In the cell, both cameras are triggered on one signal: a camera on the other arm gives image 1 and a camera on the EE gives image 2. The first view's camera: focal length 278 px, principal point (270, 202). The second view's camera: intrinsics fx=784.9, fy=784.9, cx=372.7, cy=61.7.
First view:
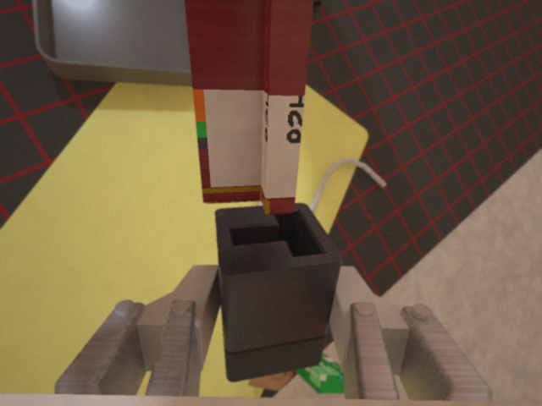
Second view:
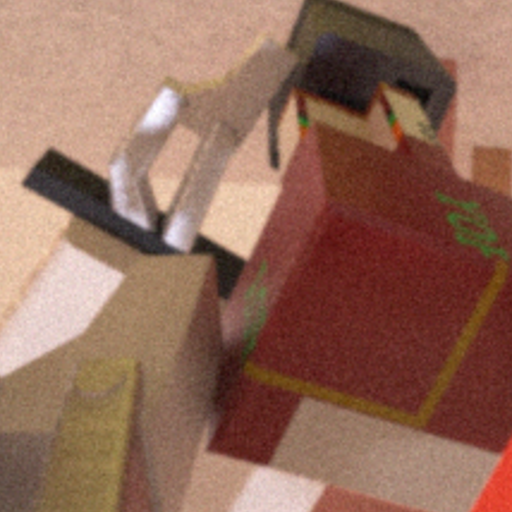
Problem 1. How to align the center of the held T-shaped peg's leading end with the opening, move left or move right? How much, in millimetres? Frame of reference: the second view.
right, 5 mm
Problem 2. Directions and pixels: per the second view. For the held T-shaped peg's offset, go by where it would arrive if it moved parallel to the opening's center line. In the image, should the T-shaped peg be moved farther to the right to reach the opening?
Yes
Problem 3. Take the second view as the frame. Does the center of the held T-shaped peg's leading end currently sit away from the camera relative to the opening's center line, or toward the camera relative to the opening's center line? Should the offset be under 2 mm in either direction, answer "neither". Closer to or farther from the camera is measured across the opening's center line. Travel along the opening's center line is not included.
toward
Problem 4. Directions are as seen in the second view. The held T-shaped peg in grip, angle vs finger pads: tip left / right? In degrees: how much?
left, 8 deg
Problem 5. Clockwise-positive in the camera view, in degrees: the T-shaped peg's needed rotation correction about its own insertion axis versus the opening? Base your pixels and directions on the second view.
-2°
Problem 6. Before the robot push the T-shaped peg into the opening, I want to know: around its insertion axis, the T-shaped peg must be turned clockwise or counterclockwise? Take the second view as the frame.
Counterclockwise
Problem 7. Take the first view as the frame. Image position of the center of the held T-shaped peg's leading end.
(245, 197)
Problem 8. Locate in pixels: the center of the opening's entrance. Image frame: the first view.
(271, 231)
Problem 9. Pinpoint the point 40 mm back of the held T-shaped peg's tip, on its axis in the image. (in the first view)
(243, 44)
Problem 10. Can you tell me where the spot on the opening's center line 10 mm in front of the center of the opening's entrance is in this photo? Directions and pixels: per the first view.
(273, 204)
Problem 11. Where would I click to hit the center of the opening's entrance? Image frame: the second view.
(363, 124)
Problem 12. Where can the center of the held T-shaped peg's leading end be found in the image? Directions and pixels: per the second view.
(338, 122)
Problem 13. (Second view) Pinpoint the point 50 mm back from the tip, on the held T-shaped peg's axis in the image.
(366, 236)
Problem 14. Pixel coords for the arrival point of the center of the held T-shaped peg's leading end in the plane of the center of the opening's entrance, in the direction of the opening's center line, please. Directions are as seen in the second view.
(333, 104)
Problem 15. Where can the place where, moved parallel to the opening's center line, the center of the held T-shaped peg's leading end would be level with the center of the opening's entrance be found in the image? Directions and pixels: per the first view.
(245, 230)
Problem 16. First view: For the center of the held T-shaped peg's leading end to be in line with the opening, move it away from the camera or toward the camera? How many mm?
0 mm
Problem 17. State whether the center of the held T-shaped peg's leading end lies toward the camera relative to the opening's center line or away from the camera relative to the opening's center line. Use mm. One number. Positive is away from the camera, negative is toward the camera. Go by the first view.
0
